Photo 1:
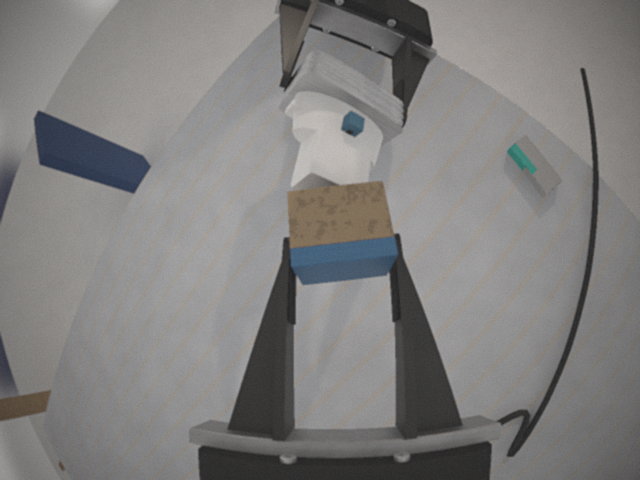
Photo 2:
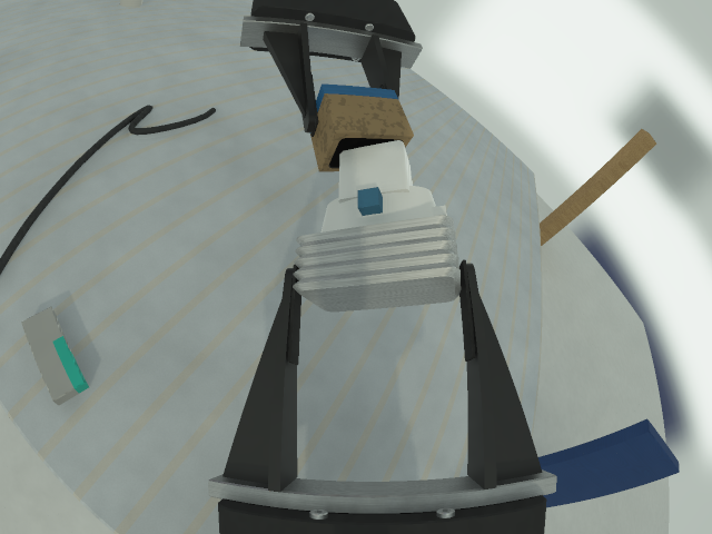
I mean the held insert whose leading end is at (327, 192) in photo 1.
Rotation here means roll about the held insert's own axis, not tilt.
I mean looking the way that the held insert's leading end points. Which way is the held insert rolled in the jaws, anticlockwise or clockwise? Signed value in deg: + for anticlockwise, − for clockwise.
+13
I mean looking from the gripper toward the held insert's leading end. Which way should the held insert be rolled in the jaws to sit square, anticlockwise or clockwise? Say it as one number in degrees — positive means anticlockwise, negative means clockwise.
-13
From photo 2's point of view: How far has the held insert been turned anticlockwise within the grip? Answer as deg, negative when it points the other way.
+13
